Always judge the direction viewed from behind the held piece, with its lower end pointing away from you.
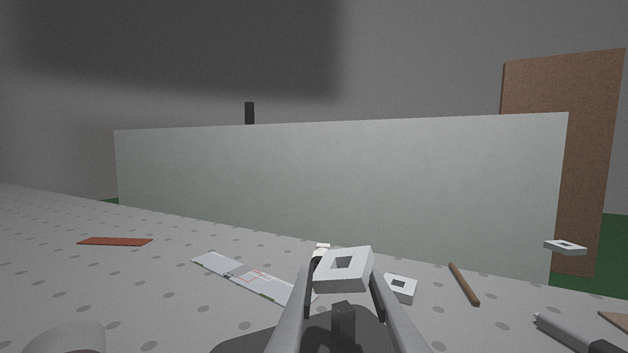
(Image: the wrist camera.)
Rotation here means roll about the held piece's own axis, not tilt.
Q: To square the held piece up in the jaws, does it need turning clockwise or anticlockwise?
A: anticlockwise
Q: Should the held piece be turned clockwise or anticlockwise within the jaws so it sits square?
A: anticlockwise
